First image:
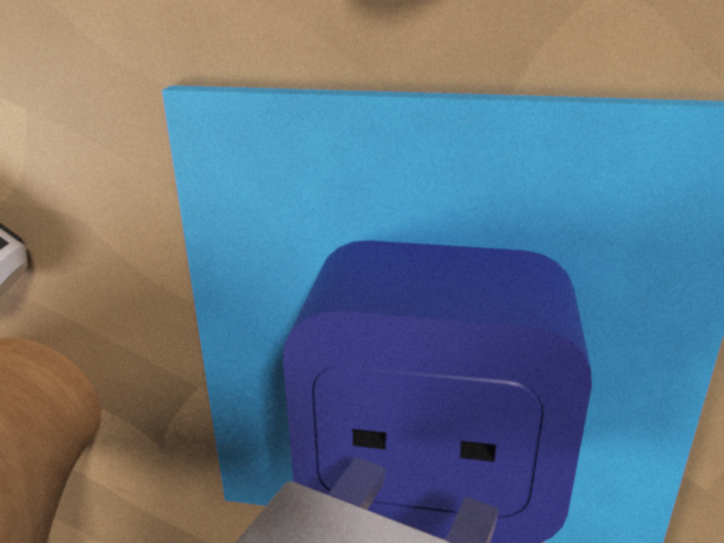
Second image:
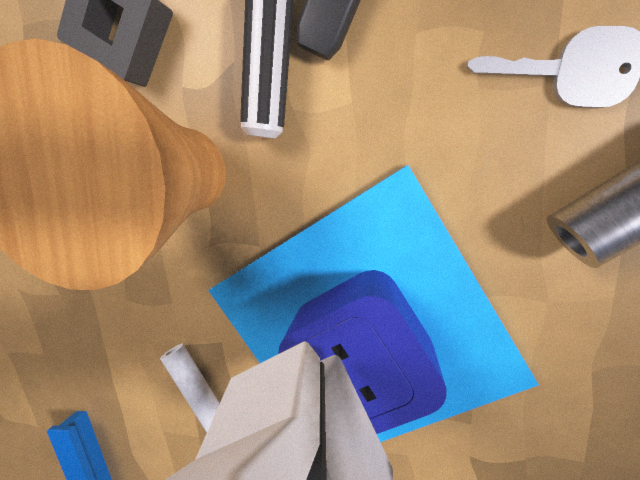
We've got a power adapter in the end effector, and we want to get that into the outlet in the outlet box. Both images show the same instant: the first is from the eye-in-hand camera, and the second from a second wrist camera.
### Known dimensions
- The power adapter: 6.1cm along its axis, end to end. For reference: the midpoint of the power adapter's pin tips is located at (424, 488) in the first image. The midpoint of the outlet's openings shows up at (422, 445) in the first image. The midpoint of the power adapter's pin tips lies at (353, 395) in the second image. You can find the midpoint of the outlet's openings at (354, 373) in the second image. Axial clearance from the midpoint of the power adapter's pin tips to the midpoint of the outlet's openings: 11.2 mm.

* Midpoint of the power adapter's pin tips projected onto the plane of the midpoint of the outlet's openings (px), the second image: (355, 375)
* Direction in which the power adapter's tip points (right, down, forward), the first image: [0.41, -0.32, 0.85]
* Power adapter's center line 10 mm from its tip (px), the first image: (405, 522)
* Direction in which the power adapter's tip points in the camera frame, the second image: [0.20, 0.04, 0.98]

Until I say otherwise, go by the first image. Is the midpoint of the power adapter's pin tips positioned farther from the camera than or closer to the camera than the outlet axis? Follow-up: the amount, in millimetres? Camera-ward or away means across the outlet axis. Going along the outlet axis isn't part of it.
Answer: 0.1 mm farther

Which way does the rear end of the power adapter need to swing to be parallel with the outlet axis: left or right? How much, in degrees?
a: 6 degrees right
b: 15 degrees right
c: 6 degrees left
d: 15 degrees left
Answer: b

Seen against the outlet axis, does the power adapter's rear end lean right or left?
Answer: Left

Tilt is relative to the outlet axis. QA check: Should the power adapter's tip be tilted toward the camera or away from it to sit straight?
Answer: The tip should be tilted 6° toward the camera.

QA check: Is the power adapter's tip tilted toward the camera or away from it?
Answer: The tip is tilted 6° away from the camera.

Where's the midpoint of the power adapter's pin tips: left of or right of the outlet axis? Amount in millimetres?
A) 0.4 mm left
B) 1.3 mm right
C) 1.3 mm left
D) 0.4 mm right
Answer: B

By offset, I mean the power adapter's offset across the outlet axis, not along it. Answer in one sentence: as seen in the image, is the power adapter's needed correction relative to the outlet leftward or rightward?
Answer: Its needed correction is leftward.
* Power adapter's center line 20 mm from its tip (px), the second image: (347, 423)

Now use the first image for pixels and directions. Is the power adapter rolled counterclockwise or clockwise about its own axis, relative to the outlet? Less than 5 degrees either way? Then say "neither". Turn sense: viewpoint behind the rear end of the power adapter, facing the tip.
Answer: neither

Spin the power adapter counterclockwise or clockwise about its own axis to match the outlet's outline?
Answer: Counterclockwise
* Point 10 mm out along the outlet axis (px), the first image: (417, 481)
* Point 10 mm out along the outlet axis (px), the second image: (352, 390)
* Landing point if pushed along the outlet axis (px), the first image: (429, 446)

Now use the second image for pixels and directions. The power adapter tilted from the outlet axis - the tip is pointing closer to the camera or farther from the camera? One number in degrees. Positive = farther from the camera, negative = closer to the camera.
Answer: +16
